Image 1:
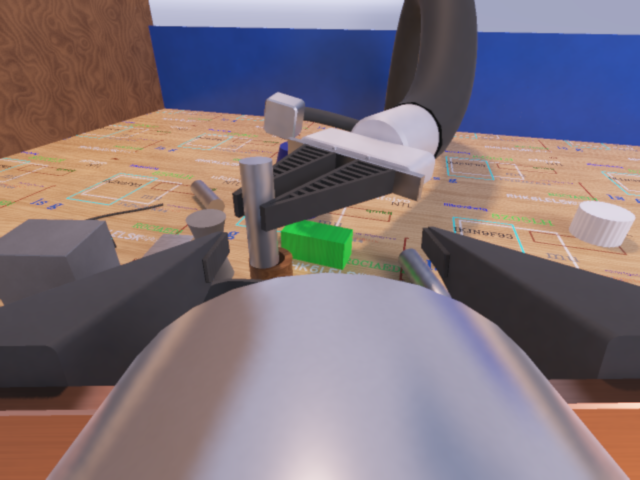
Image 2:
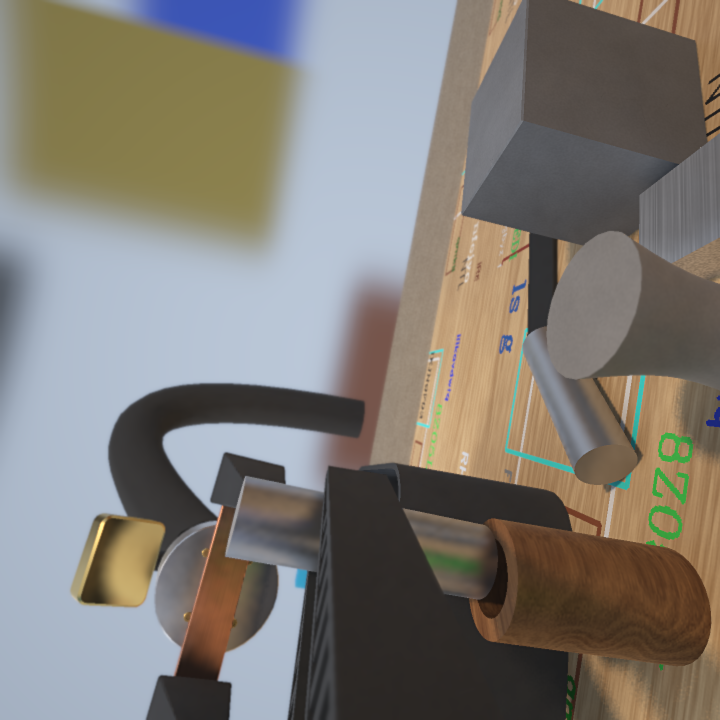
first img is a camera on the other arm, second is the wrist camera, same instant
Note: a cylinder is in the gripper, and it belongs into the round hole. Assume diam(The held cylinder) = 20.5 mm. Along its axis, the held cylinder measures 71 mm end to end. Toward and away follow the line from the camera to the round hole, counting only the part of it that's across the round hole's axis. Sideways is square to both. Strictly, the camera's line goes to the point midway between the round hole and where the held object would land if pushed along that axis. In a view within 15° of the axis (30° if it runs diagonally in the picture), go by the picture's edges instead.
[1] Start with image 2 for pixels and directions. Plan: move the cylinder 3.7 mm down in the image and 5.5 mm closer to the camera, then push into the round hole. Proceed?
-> No. Swing the cylinder's tail end 6° farther from the camera, pivoting on its tip. Then make that move, and slide it straight in.
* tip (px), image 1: (264, 261)
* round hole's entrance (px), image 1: (270, 258)
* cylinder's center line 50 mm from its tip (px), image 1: (258, 193)
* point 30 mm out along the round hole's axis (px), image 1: (268, 221)
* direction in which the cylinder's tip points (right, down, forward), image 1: [0.01, 0.90, 0.43]
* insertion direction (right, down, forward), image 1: [-0.01, 0.86, 0.52]
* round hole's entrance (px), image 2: (490, 576)
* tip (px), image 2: (478, 560)
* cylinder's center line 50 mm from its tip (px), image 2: (313, 529)
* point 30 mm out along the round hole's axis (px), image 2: (386, 561)
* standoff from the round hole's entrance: 1.2 mm
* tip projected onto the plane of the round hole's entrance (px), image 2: (482, 561)
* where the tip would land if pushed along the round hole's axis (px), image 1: (264, 262)
